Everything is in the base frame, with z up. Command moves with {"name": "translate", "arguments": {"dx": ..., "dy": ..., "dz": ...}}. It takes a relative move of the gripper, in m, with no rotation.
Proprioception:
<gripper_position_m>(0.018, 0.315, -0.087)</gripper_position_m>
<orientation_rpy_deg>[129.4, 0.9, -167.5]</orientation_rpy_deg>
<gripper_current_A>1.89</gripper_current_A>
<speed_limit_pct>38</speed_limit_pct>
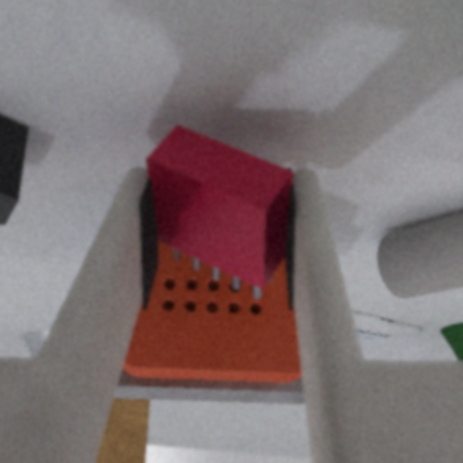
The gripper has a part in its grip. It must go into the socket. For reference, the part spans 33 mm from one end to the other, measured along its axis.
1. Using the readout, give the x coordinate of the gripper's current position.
0.018

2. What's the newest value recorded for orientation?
[129.4, 0.9, -167.5]
